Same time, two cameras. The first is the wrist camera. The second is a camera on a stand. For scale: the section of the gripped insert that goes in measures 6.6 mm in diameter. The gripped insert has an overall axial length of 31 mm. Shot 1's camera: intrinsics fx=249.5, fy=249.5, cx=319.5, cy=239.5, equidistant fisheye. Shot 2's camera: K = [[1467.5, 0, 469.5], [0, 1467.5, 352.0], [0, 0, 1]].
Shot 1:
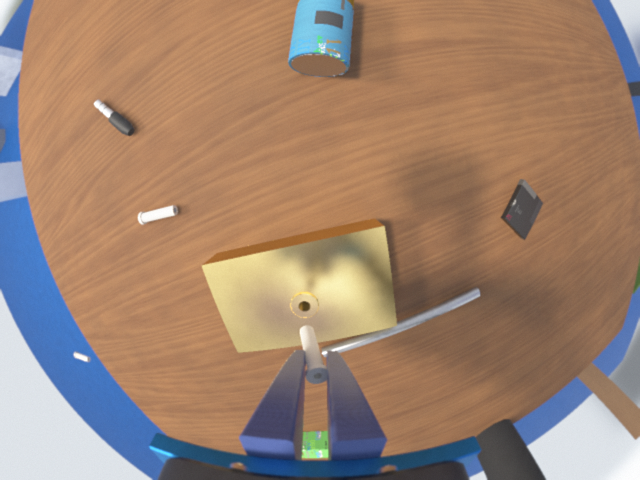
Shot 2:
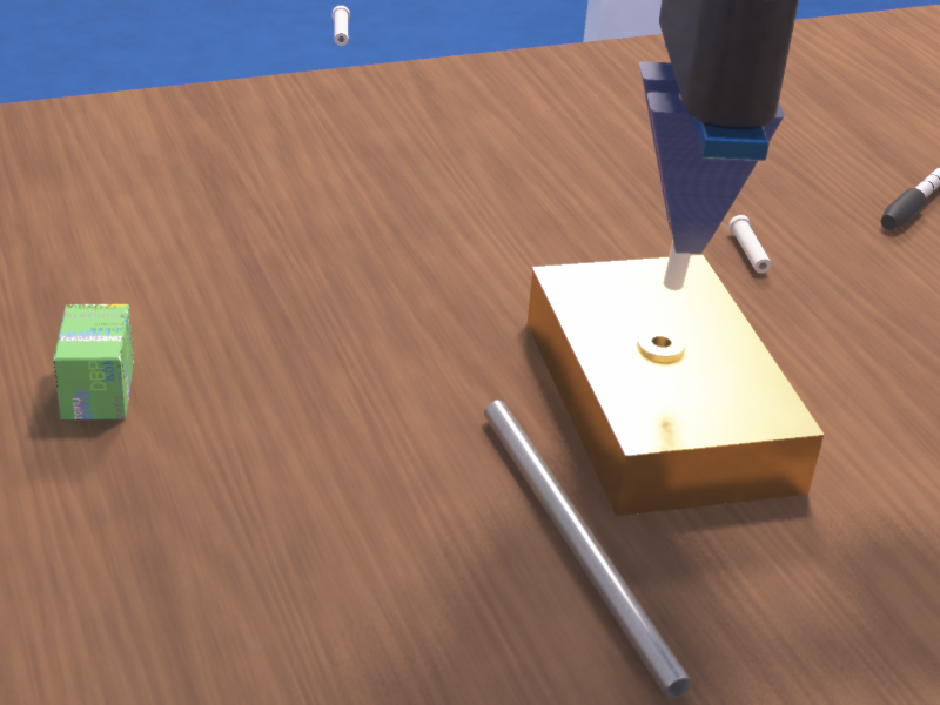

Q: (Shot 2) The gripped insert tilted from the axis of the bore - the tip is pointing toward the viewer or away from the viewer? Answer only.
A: away
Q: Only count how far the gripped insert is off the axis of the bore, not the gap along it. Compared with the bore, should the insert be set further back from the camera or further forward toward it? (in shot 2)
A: Further back
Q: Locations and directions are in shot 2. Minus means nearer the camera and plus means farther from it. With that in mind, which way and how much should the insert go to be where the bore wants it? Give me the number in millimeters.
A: +2 mm
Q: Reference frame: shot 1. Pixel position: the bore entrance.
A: (304, 306)
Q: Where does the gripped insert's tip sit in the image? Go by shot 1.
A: (306, 331)
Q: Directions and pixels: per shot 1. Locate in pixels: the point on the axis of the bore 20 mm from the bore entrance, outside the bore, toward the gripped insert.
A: (302, 326)
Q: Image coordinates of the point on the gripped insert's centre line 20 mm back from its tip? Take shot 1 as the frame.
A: (313, 357)
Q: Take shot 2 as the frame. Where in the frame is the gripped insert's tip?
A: (673, 283)
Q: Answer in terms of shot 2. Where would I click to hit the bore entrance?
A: (661, 341)
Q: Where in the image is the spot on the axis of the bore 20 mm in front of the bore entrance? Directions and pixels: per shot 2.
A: (670, 290)
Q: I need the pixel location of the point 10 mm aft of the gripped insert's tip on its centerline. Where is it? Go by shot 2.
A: (678, 260)
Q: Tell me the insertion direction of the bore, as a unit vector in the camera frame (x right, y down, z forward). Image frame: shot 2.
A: [-0.06, 0.81, 0.58]
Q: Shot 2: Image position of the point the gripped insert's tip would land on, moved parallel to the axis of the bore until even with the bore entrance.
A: (662, 346)
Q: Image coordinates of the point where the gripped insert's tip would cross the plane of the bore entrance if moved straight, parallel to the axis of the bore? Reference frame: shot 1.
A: (308, 306)
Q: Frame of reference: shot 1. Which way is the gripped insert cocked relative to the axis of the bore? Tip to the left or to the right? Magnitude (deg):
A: 10 degrees left
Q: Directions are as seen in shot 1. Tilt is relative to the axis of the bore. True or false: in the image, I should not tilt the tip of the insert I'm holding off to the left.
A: True
